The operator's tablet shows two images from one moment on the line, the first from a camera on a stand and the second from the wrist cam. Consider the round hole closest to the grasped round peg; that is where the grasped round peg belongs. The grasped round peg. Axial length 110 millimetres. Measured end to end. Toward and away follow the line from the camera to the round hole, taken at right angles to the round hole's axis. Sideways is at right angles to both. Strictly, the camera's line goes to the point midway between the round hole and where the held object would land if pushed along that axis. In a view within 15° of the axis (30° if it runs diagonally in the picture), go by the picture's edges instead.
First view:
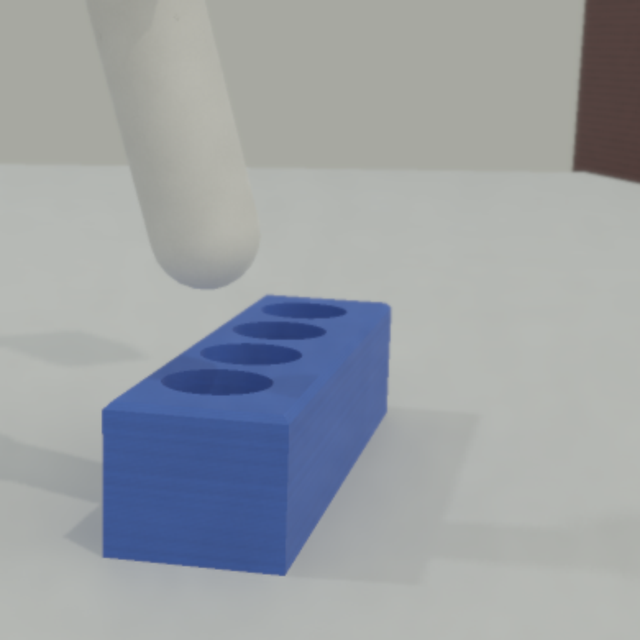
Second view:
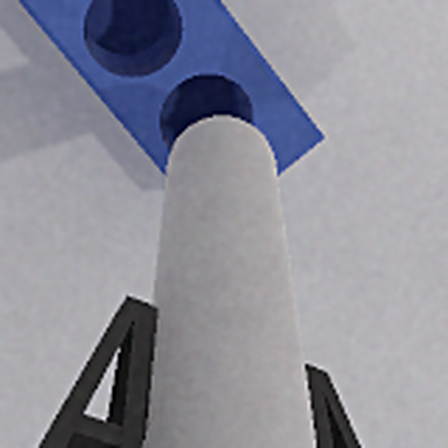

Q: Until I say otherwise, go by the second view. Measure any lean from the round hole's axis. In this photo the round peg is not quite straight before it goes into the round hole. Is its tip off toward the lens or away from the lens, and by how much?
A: Toward the lens, 5.5°
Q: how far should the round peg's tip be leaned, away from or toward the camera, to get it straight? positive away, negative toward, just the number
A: +5.5°
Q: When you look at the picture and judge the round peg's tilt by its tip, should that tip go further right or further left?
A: The tip should go further left.
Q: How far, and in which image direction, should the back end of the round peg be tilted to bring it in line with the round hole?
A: 14.2° to the right
